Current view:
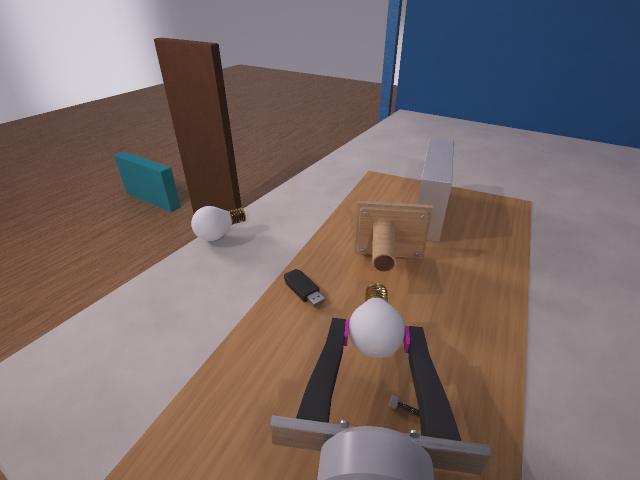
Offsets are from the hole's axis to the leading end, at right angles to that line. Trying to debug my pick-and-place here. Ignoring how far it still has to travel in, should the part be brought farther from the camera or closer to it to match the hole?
Farther
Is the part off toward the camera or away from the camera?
toward the camera
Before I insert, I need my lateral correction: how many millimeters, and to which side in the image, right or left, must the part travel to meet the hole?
6.2 mm, right
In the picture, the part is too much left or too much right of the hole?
Too much left
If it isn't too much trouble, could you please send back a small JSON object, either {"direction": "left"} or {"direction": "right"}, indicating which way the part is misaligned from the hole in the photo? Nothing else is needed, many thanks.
{"direction": "left"}
